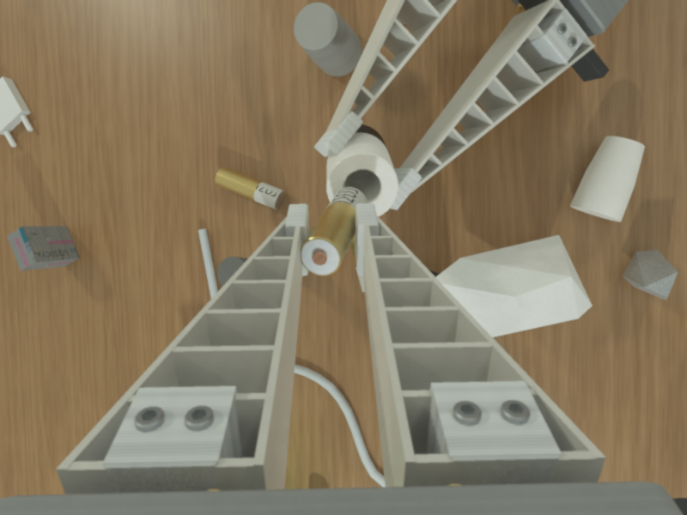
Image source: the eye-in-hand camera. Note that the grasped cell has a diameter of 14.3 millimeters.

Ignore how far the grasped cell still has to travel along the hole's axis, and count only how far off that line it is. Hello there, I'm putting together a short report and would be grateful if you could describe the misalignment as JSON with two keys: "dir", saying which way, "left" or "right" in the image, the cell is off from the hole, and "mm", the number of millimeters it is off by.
{"dir": "left", "mm": 5.8}
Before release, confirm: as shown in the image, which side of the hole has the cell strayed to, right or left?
Left
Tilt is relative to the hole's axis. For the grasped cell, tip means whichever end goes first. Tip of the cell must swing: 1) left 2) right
1
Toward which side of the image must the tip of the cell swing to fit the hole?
Left
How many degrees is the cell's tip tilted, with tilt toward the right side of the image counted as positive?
13.4°
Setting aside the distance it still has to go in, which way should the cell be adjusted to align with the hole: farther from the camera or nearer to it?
Nearer
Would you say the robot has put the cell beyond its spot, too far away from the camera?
Yes
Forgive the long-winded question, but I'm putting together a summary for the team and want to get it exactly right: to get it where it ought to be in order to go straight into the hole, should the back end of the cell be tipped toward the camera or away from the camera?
Away
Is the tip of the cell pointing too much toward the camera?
No
